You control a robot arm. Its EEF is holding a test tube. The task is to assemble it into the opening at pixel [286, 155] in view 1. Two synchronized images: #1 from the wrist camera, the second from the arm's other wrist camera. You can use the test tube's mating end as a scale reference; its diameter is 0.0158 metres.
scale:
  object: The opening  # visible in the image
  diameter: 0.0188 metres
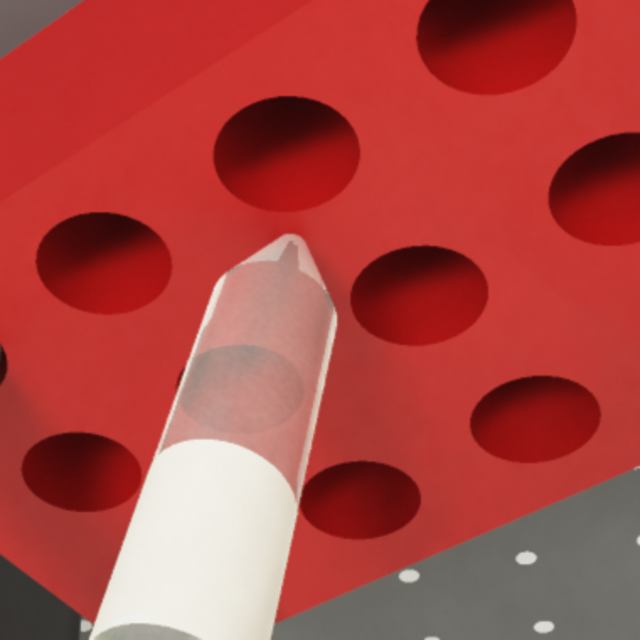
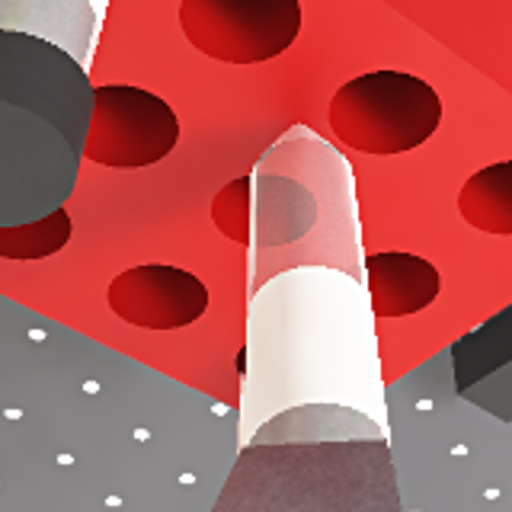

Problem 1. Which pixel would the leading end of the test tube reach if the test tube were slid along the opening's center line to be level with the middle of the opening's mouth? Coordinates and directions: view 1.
(291, 242)

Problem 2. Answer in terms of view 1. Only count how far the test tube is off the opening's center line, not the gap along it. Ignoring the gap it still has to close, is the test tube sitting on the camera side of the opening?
No

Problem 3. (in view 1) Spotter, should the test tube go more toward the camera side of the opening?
Yes

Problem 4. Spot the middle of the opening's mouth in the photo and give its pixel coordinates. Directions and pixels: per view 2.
(384, 113)

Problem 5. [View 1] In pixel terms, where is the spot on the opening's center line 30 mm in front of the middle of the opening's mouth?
(300, 326)

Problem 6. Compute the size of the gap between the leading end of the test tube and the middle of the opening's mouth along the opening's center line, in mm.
1

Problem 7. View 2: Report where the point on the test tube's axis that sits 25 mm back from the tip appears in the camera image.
(304, 225)

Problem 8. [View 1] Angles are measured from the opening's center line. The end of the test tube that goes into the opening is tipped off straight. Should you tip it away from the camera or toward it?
toward

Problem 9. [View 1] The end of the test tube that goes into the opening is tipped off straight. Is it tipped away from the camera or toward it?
away

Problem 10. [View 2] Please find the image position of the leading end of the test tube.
(298, 134)

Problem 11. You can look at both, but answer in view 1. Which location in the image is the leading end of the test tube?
(292, 246)

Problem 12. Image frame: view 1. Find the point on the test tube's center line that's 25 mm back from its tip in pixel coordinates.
(256, 371)

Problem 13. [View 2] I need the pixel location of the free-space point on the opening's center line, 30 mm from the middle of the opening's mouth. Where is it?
(396, 262)

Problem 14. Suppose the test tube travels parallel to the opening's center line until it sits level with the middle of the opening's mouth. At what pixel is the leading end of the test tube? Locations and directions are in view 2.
(298, 131)
